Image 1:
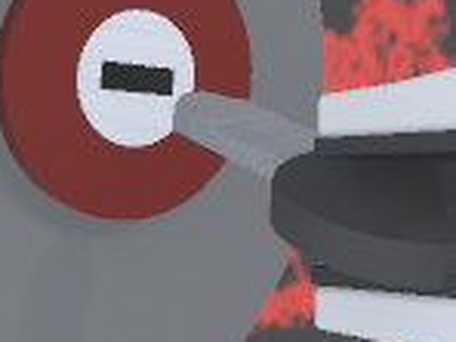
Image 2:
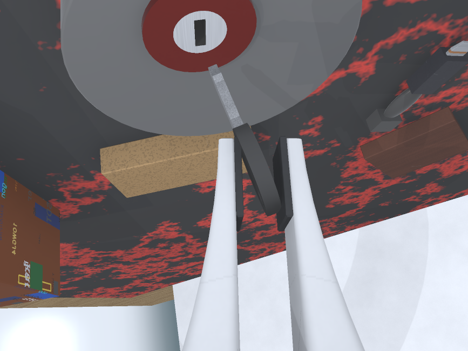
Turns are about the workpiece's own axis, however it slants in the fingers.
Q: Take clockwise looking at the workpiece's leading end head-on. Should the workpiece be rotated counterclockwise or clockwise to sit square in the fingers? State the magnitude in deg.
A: 12° counterclockwise

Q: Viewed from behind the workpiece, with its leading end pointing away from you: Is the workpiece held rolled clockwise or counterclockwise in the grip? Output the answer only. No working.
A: Counterclockwise

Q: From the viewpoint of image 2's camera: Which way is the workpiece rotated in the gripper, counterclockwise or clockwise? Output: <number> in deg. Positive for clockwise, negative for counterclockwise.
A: -12

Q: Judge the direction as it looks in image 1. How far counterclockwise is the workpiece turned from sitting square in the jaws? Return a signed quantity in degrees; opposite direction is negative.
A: 12
